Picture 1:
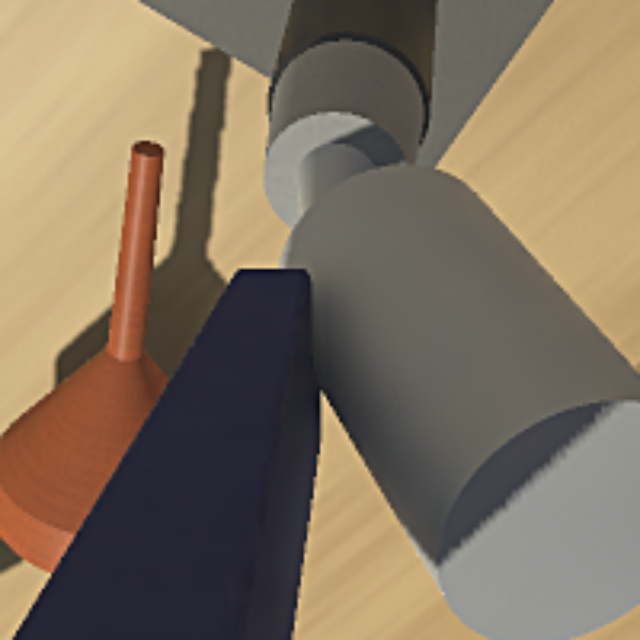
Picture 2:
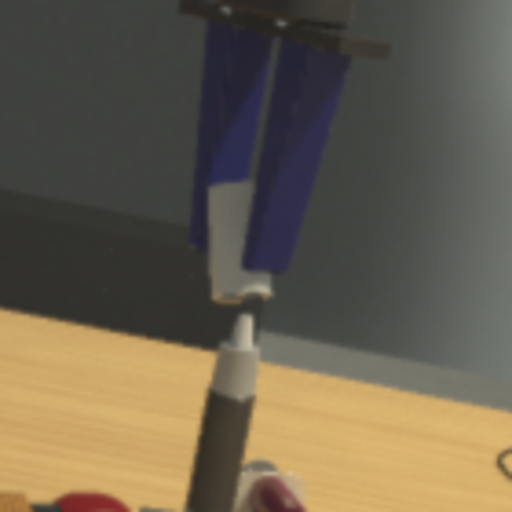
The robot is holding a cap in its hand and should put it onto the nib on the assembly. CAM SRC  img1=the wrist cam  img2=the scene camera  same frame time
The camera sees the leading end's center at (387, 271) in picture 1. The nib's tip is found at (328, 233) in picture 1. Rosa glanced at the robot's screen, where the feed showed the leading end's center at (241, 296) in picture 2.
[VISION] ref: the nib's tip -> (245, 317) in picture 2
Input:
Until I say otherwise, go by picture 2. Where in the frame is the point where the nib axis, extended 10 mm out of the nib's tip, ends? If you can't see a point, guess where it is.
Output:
(251, 287)
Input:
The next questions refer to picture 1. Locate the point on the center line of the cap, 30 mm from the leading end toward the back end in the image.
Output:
(531, 466)
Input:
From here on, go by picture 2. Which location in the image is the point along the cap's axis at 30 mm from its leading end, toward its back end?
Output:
(238, 209)
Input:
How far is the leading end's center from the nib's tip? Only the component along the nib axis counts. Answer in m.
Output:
0.0055 m
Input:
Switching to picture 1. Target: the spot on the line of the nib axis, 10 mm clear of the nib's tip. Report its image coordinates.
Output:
(318, 291)
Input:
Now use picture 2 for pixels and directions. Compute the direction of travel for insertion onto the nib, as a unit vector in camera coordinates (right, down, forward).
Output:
[-0.18, 0.98, -0.04]
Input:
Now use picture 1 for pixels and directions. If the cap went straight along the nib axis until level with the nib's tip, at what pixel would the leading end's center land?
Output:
(390, 240)
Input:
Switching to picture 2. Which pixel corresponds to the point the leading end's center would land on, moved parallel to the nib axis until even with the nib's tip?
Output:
(238, 312)
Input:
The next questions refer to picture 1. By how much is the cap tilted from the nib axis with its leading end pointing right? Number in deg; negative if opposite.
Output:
-22.2
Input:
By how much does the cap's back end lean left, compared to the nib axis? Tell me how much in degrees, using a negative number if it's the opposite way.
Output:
-22.2
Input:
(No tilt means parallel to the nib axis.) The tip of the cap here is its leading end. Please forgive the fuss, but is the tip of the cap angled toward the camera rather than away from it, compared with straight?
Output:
No
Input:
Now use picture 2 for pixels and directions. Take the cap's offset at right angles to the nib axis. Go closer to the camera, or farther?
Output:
Closer.
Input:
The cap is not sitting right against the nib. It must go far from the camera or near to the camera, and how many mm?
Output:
Near to the camera, by 4.9 mm.
